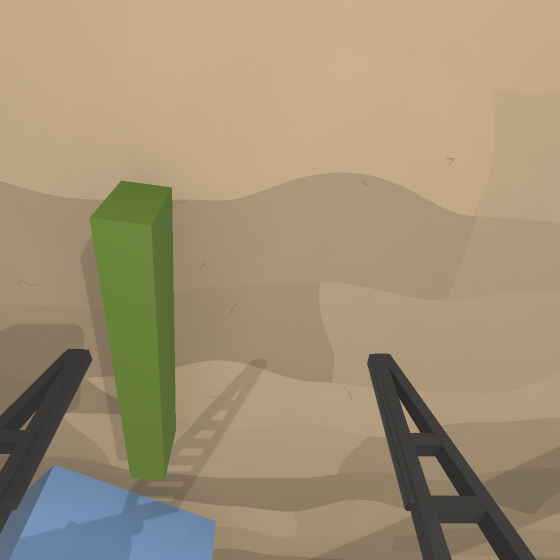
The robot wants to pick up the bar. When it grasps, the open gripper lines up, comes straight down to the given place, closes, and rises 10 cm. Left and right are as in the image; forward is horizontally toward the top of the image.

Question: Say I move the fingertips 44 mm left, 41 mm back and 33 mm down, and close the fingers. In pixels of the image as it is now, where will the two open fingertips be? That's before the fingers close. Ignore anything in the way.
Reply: (43, 365) and (235, 367)

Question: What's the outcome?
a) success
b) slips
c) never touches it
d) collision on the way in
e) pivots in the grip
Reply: a
